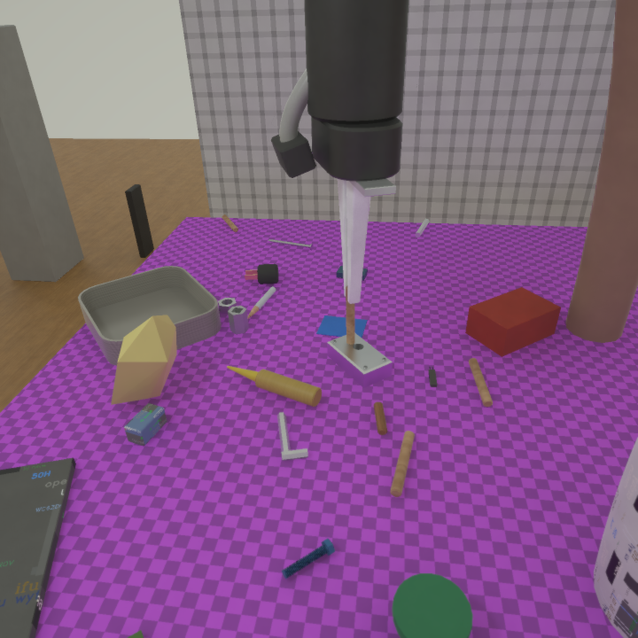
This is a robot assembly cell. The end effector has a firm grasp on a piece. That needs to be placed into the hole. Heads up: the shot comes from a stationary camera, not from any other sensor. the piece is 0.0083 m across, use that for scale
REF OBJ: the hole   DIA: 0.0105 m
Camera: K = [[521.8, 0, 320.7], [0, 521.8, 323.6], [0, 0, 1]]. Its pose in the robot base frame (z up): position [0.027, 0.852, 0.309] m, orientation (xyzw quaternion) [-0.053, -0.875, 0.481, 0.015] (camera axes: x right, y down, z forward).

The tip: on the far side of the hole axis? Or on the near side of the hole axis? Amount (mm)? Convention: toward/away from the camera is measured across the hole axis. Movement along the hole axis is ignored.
6.1 mm to the far side
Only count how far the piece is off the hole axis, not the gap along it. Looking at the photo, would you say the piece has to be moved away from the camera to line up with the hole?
No
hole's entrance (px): (358, 346)
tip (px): (350, 342)
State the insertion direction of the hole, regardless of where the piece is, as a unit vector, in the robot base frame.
[0.00, 0.00, -1.00]
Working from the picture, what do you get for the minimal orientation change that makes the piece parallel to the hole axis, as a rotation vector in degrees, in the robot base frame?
[0, -1, 0]
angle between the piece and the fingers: 1°
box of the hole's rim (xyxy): [353, 343, 363, 349]
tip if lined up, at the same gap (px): (358, 346)
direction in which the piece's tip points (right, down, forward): [0.04, 0.84, 0.54]
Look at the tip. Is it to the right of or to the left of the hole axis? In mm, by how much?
7.6 mm left
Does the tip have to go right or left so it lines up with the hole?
right
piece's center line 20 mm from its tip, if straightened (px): (350, 325)
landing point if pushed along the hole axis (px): (350, 343)
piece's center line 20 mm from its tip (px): (350, 325)
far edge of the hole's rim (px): (358, 343)
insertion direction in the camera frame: [0.03, 0.84, 0.54]
